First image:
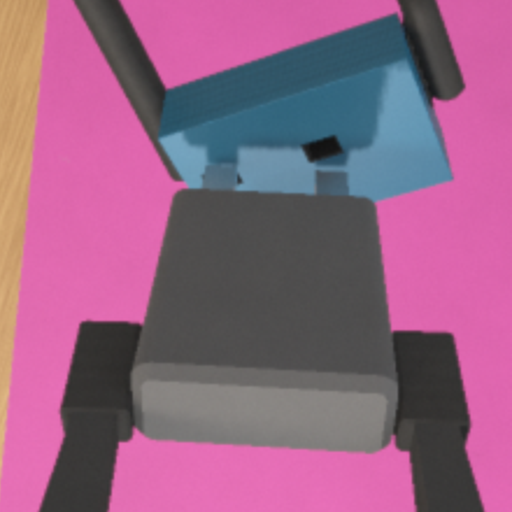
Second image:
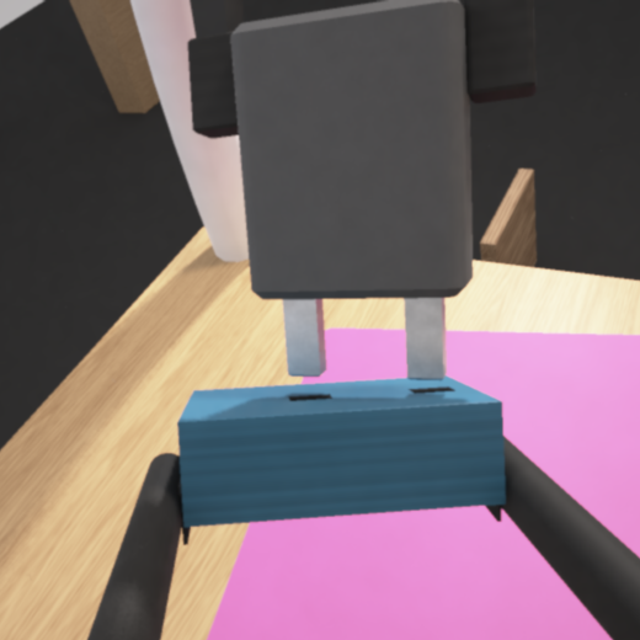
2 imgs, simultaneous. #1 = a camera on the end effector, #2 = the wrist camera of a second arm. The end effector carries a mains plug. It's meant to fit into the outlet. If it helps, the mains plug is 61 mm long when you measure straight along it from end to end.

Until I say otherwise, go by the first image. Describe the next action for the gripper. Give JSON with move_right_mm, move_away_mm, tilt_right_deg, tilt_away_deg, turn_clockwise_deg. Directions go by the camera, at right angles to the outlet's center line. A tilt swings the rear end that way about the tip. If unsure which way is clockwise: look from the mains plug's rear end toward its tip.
{"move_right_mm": -0.9, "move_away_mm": -0.2, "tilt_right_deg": 1, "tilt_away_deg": 8, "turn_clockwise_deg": -24}
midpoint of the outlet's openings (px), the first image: (271, 164)
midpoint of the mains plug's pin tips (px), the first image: (276, 175)
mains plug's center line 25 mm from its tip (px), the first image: (271, 254)
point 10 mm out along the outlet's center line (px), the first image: (271, 198)
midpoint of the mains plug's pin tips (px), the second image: (365, 376)
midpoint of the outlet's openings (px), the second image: (371, 393)
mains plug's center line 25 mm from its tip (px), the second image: (358, 236)
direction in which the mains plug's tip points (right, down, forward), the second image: [0.07, 0.98, 0.20]
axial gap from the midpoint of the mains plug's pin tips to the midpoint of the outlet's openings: 3.2 mm
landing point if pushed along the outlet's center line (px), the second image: (366, 393)
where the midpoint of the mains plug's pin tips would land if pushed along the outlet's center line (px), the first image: (276, 165)
